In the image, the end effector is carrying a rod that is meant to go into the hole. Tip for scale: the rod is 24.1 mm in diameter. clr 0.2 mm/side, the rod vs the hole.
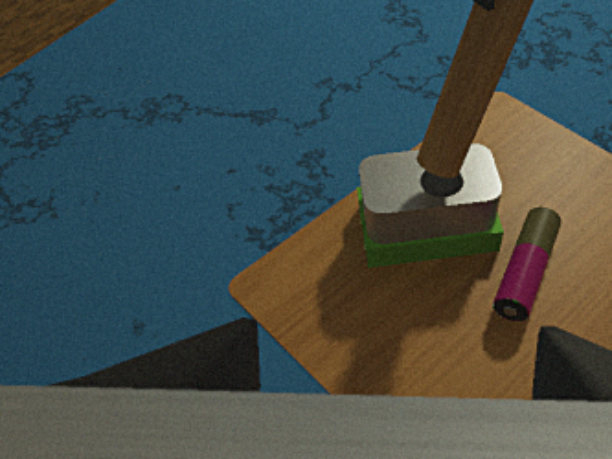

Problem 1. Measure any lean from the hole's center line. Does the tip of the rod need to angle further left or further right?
Further right

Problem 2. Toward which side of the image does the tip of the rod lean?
Left

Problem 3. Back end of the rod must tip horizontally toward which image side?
Left

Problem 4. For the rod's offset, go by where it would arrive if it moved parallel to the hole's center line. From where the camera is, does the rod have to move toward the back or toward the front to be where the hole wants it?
back

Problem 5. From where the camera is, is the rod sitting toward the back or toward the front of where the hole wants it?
front

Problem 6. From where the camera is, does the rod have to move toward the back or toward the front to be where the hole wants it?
back

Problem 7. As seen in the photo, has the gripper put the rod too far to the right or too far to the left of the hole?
It has put it too far to the left.

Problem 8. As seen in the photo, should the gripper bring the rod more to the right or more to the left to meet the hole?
It should bring it more to the right.

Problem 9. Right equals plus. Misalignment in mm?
-2.6 mm

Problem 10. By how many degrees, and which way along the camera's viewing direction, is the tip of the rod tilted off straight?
17.4° toward the camera

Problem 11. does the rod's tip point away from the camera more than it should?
no

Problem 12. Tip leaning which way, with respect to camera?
Toward the camera.
